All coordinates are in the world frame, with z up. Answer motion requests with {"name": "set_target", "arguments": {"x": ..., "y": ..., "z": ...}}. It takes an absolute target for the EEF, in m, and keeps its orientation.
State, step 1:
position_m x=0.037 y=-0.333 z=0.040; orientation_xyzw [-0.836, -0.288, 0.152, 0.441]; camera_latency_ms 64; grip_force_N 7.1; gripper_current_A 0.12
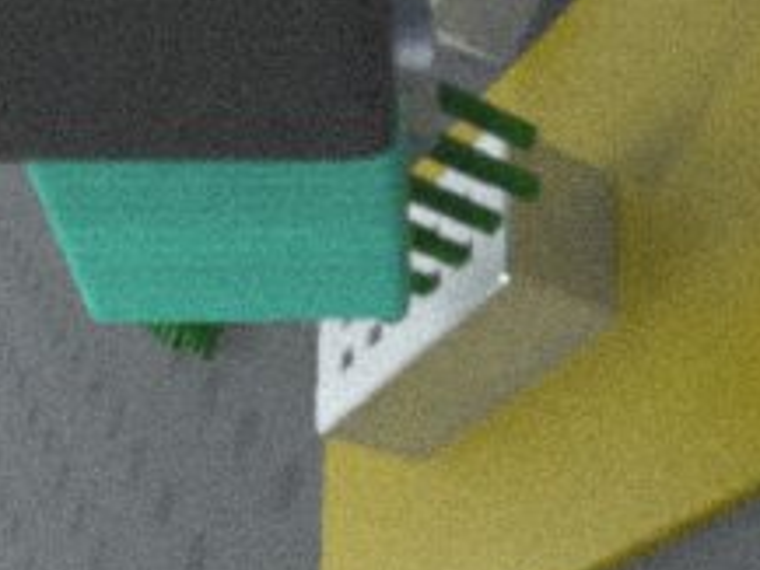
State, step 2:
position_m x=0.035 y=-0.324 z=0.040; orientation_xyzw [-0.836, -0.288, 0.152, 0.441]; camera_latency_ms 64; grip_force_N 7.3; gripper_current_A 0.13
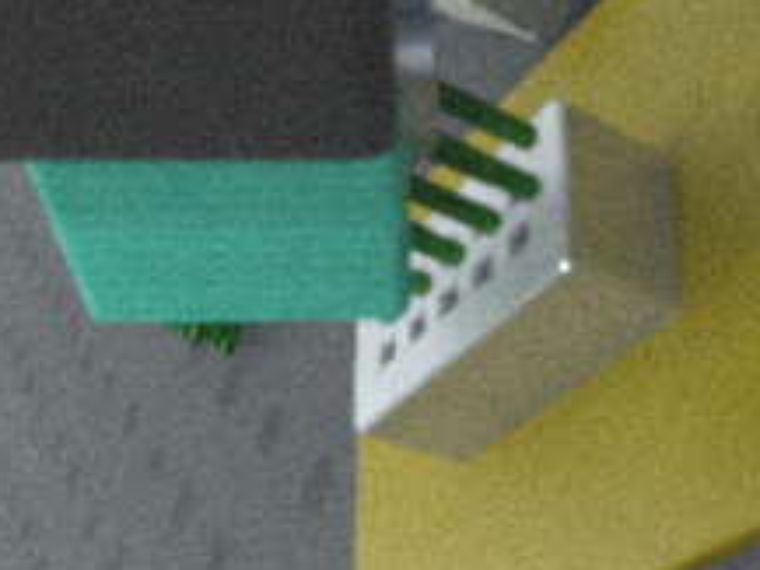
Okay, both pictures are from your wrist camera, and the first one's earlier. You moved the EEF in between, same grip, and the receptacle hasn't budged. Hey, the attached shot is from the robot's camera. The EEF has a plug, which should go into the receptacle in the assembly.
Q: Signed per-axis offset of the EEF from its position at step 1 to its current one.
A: x=-0.002 y=0.009 z=0.000
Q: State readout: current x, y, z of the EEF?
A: x=0.035 y=-0.324 z=0.040
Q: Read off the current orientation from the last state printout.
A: [-0.836, -0.288, 0.152, 0.441]
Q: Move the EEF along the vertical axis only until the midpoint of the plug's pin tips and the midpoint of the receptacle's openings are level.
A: {"name": "set_target", "arguments": {"x": 0.035, "y": -0.324, "z": 0.037}}
